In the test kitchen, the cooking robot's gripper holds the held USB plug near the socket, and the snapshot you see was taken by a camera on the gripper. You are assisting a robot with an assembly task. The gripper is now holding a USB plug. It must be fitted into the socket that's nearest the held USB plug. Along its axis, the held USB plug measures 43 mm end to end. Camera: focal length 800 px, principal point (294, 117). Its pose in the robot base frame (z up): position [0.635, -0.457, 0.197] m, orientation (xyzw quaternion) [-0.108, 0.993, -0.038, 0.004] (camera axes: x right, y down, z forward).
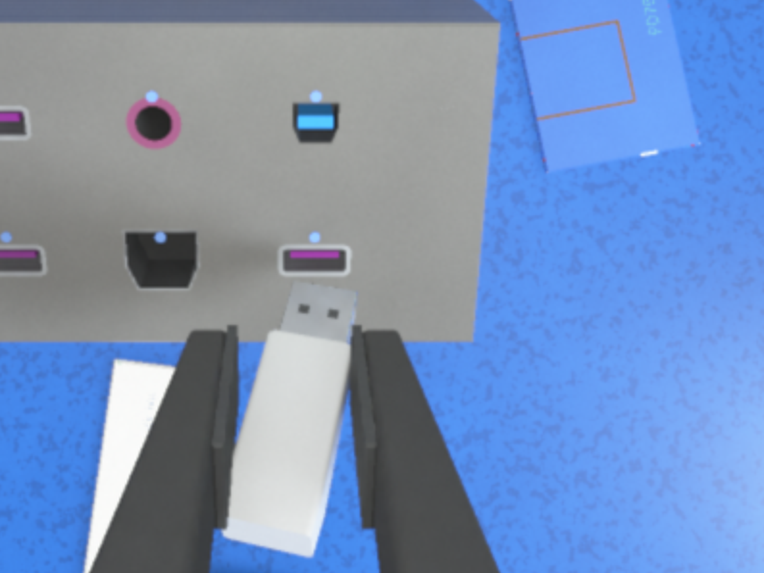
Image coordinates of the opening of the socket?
(314, 260)
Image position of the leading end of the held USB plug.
(325, 292)
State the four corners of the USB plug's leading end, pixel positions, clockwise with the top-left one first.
(292, 279), (357, 290), (357, 304), (293, 294)
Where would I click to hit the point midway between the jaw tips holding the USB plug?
(294, 361)
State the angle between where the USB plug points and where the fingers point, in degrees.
26.4
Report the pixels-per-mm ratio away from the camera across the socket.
4.5
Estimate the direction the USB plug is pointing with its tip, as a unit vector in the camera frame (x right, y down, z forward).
[0.23, -0.66, 0.71]
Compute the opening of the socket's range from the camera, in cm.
16.0 cm
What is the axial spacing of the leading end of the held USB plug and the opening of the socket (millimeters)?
12
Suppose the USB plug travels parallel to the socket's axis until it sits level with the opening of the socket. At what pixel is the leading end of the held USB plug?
(323, 260)
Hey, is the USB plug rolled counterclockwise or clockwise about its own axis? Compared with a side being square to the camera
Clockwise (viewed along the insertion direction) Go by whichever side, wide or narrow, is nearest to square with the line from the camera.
counterclockwise
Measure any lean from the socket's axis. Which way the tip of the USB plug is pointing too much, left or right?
It points too much to the right.
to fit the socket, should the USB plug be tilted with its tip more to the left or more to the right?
left
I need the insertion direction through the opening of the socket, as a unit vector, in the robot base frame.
[0.09, -0.39, -0.92]
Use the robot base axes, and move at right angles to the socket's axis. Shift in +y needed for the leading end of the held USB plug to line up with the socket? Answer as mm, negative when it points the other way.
0
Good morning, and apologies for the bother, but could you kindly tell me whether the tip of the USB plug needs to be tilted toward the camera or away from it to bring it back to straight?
Away
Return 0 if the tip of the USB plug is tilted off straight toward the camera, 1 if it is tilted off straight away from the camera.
0
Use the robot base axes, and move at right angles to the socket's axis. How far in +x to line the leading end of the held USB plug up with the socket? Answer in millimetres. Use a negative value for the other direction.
2
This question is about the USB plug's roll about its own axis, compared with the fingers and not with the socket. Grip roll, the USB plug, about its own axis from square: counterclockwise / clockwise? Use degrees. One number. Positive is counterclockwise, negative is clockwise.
2.8
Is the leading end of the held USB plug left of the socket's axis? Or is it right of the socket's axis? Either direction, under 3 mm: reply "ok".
ok
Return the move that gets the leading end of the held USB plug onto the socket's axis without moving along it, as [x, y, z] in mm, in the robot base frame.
[1.7, 0.3, 0.0]
